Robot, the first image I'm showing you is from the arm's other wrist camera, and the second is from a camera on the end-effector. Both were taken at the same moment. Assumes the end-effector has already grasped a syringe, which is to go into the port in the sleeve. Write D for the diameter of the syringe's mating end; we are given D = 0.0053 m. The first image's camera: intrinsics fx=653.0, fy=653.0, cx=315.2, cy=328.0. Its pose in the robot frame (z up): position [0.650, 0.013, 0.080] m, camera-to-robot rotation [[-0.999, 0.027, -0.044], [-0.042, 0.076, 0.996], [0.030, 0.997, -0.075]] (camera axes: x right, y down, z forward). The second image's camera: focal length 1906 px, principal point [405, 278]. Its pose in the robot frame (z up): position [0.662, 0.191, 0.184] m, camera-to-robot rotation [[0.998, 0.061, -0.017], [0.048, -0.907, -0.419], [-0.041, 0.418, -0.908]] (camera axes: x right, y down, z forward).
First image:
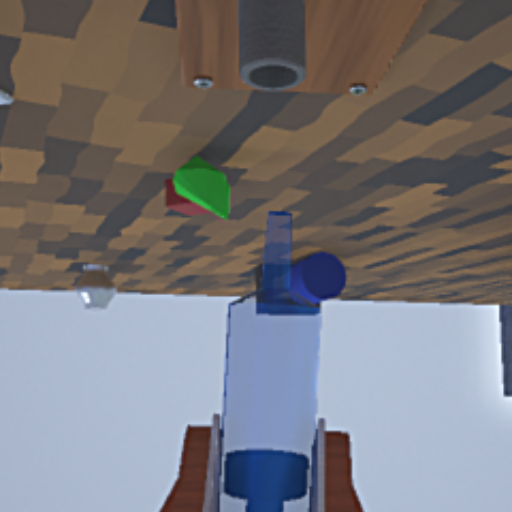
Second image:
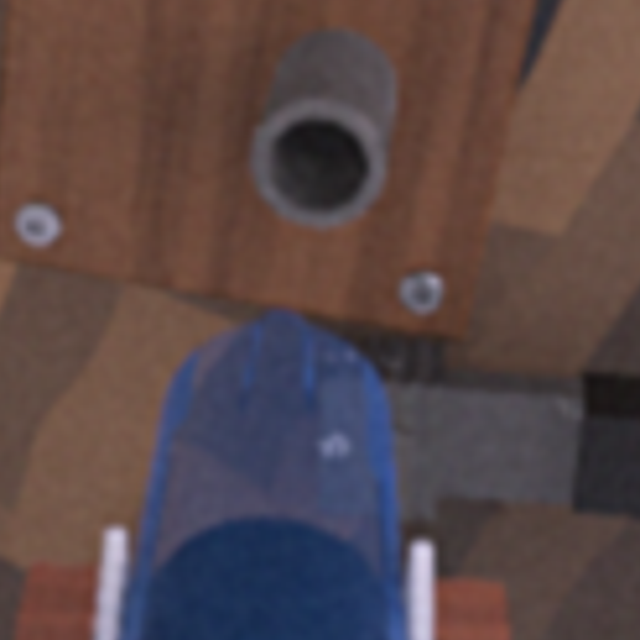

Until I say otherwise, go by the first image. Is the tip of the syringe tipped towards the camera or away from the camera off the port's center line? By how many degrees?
3° towards
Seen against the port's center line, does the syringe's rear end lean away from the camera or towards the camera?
away
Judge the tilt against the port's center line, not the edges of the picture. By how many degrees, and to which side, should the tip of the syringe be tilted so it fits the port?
4° to the left
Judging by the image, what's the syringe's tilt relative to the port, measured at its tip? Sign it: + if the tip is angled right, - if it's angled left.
4°
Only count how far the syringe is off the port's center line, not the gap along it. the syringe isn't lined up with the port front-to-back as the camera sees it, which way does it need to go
back, away from the camera
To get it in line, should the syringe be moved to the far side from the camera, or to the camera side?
To the far side from the camera, 3.8 mm.
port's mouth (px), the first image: [273, 76]
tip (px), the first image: [279, 213]
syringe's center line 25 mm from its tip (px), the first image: [272, 357]
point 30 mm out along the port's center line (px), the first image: [277, 239]
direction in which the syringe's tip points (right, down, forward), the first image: [0.05, -1.00, 0.02]
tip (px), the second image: [281, 334]
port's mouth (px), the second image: [318, 165]
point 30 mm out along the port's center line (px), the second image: [284, 312]
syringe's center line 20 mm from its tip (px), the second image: [274, 452]
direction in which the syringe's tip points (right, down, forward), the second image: [-0.04, -0.37, 0.93]
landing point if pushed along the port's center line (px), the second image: [310, 204]
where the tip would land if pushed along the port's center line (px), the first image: [276, 67]
